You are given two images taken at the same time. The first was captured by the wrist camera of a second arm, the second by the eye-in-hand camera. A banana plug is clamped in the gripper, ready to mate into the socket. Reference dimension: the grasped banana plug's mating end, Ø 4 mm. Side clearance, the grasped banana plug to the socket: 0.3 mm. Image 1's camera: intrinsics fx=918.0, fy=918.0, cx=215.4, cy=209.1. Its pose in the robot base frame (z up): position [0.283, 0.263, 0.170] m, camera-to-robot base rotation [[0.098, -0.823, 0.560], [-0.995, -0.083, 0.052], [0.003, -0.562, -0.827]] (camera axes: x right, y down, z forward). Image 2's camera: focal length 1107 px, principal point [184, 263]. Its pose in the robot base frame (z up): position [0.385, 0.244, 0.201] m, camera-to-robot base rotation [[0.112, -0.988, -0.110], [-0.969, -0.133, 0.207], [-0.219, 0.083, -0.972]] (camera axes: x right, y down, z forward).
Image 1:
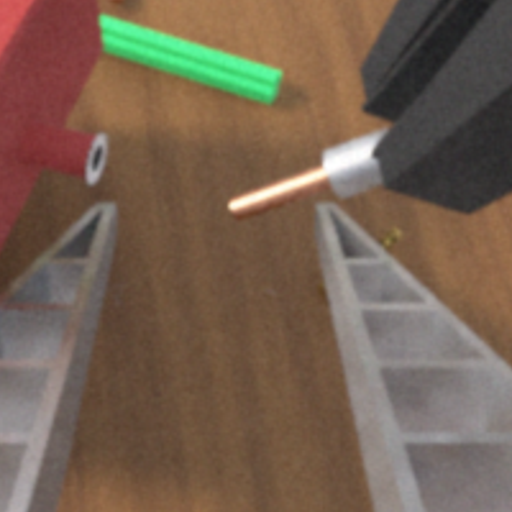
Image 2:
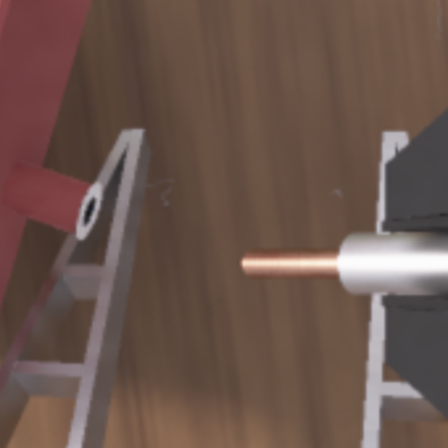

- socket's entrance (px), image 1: [96, 158]
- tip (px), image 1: [232, 210]
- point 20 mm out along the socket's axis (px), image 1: [212, 187]
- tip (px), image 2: [247, 263]
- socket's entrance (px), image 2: [89, 211]
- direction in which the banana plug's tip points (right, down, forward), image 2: [-0.76, 0.00, 0.65]
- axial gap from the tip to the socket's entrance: 23.6 mm
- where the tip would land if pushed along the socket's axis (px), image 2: [98, 211]
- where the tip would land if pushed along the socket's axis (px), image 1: [99, 176]

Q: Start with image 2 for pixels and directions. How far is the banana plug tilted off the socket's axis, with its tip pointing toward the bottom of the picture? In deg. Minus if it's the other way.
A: 15

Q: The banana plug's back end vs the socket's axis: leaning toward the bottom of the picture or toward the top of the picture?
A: up

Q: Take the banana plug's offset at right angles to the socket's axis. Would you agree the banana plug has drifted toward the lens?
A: No

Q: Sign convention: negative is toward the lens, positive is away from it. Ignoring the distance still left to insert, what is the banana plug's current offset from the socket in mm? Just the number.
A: 4.7

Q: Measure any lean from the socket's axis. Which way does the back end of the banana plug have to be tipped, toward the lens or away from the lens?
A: Away from the lens

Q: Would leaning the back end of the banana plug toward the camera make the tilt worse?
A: Yes
